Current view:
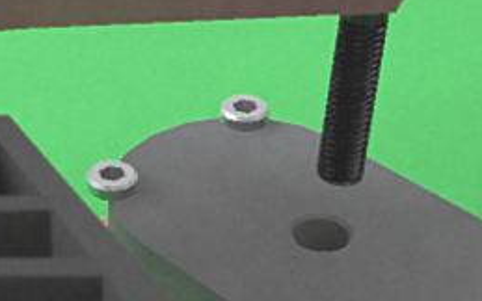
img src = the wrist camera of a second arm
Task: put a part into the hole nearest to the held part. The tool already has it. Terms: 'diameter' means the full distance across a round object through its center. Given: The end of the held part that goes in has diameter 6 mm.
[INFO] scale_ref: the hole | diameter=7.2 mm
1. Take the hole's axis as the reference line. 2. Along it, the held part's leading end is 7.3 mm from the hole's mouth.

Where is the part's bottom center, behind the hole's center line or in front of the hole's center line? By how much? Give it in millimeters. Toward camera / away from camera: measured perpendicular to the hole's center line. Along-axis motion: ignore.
Behind, 2.6 mm

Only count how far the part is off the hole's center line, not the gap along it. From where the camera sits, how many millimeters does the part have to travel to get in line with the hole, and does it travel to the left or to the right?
1.6 mm, to the left

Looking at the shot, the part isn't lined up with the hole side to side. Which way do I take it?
Left

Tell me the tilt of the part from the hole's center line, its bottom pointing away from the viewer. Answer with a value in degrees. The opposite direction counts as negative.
-1

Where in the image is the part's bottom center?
[339, 174]

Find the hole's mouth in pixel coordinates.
[321, 232]

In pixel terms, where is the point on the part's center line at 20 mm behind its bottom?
[361, 34]

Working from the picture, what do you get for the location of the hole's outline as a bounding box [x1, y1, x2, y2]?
[292, 215, 349, 249]

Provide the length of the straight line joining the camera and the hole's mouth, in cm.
21.9 cm

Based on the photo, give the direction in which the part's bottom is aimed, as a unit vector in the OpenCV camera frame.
[-0.04, 0.85, 0.52]

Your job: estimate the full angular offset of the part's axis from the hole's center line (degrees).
4°
